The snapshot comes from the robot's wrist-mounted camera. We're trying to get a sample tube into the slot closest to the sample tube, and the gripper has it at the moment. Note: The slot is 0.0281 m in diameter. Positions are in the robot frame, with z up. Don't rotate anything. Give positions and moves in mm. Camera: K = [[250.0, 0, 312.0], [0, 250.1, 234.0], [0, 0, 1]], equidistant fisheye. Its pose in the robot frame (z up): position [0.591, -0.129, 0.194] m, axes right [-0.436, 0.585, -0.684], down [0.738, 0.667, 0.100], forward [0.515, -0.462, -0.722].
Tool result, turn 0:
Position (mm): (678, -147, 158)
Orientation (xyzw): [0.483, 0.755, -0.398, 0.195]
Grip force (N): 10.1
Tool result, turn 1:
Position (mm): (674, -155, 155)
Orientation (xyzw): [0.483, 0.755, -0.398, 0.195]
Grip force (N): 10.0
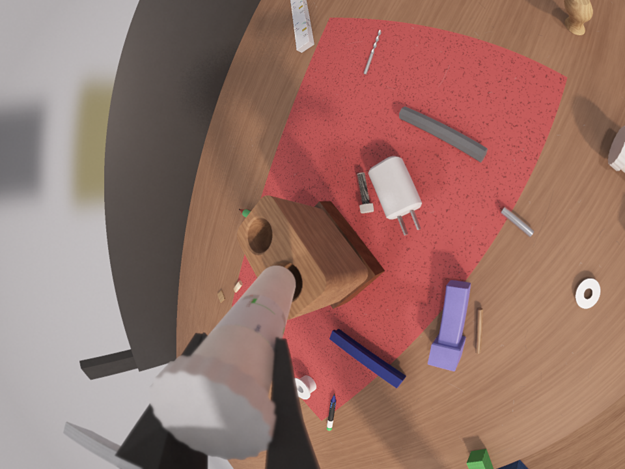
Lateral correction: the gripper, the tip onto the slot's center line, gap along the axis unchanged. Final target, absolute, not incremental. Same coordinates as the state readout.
(673, -155, 155)
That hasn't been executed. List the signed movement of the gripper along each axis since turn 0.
(-4, -8, -3)
